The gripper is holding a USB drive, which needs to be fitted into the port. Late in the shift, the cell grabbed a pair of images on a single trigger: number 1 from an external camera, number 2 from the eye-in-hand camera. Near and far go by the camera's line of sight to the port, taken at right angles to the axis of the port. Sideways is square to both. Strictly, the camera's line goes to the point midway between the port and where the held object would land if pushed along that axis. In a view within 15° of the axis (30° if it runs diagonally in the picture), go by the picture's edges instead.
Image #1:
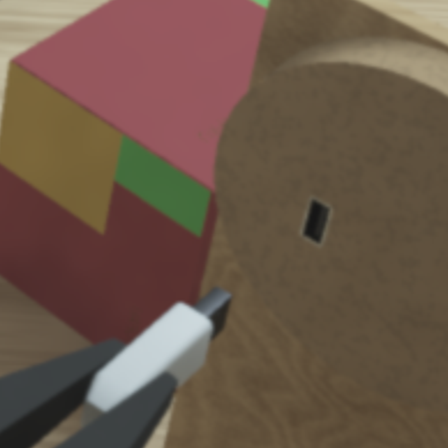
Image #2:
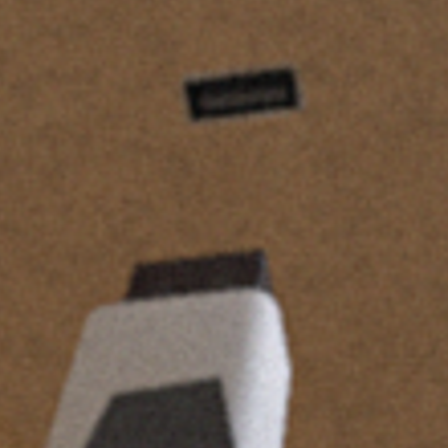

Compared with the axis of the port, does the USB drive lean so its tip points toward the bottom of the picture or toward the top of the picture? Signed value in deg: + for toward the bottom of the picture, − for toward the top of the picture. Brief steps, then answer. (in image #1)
Tip at x=220, y=307
30 mm back along its center line: x=145, y=374
If it were straight, that would be at x=145, y=373
The difference has a component of 0.6 px toward the bottom of the picture
At about 4.55 px/mm, that's 0.6 / 4.55 = 0.1 mm
Its tail end leans asin(0.1 / 30) = 0° that way
=> 0
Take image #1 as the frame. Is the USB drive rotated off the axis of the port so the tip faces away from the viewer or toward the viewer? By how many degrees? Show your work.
If it were straight, the USB drive would be seen about 49° from end-on
It's seen about 50° from end-on
Its tail end leans 50 - 49 = 1° away from the viewer, so its tip points toward the viewer
=> 1 degree toward
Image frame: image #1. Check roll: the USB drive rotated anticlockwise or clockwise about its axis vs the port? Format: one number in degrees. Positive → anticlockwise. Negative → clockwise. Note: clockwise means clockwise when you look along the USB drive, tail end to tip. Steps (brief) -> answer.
Across its tip, its midline runs from x=212, y=302 to x=228, y=312
Matched to the port, that would run from x=212, y=302 to x=228, y=312
So it's rolled about 0°
=> 0
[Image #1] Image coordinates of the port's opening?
x=316, y=221
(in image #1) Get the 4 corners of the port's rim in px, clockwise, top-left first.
x=312, y=197, x=330, y=208, x=320, y=245, x=302, y=234
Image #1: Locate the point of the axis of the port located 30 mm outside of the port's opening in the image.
x=247, y=281
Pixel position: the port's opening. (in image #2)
x=241, y=94
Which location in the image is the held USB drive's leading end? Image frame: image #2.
x=203, y=276
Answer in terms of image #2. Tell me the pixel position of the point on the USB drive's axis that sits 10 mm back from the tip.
x=190, y=334
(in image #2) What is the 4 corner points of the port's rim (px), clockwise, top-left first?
x=181, y=80, x=294, y=65, x=301, y=108, x=190, y=122
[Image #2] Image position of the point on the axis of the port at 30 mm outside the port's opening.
x=216, y=214
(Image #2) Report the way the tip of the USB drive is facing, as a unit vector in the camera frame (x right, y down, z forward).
[0.08, -0.55, 0.83]
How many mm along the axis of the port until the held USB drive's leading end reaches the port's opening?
41.7 mm
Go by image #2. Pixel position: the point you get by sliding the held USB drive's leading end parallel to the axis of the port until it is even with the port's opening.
x=240, y=96
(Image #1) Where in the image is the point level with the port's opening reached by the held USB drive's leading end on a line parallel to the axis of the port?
x=316, y=222
